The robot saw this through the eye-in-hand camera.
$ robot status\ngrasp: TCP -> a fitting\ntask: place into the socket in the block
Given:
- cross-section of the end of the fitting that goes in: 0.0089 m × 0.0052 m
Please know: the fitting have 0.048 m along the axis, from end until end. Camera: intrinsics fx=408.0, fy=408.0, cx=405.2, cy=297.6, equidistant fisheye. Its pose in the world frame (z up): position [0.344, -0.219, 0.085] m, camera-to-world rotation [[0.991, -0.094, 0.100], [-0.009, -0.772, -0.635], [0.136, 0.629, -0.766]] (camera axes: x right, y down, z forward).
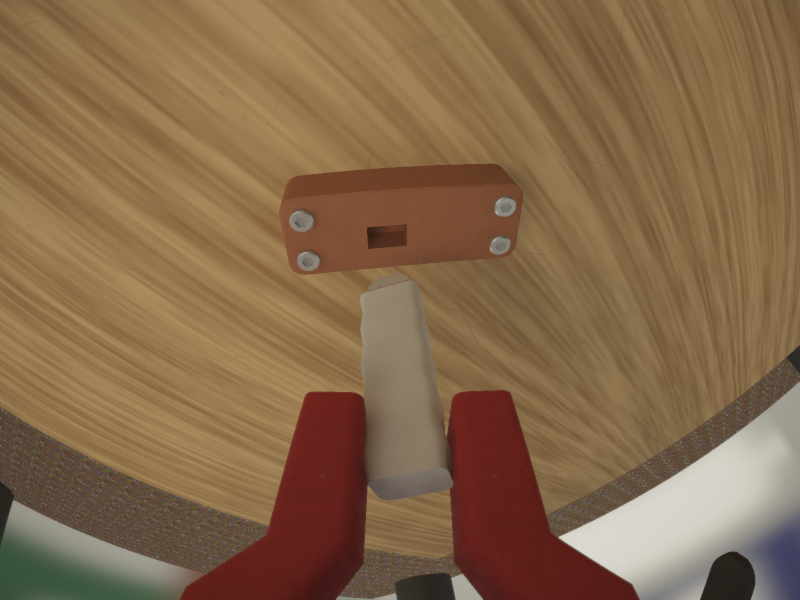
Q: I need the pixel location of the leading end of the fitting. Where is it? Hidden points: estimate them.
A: x=390, y=280
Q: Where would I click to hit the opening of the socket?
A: x=387, y=236
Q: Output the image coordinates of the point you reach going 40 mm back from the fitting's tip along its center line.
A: x=406, y=436
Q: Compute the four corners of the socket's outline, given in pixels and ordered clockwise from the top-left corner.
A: x=366, y=227, x=406, y=224, x=407, y=245, x=368, y=249
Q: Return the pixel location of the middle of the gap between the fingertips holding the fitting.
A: x=408, y=421
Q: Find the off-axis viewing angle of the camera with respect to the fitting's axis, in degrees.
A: 37 degrees
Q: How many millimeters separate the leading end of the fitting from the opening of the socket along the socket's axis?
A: 16 mm
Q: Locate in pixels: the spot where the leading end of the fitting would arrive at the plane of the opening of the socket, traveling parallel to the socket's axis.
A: x=383, y=242
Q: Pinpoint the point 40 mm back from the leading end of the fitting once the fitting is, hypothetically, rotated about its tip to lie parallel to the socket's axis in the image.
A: x=418, y=435
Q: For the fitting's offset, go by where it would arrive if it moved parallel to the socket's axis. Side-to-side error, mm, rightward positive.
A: -1 mm
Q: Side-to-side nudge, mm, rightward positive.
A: 1 mm
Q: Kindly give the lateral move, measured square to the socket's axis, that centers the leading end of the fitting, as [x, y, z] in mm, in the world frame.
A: [1.0, 1.6, 0.0]
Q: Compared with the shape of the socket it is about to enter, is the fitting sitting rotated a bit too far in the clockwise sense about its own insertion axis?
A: No
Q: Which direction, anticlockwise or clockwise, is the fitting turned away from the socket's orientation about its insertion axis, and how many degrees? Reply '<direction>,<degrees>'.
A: anticlockwise,15
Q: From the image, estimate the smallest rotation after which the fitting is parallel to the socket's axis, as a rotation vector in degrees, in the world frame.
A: [0, 3, 0]
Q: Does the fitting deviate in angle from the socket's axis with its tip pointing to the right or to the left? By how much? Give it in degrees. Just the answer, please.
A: Right, 3 degrees
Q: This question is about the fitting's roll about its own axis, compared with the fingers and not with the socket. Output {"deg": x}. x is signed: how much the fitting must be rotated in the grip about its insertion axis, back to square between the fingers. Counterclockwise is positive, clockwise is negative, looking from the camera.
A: {"deg": -15}
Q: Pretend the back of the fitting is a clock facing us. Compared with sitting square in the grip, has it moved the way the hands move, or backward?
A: It has moved backward, 15°.
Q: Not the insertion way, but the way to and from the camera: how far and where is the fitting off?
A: 1 mm too far from the camera
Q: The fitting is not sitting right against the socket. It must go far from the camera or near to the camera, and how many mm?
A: Near to the camera, by 1 mm.
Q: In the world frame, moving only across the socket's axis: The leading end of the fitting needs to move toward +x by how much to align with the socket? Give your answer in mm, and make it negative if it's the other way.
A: 1
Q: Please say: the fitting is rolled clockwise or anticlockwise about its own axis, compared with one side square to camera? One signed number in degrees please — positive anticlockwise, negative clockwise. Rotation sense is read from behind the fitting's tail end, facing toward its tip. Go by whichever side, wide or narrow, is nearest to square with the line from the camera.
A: 12
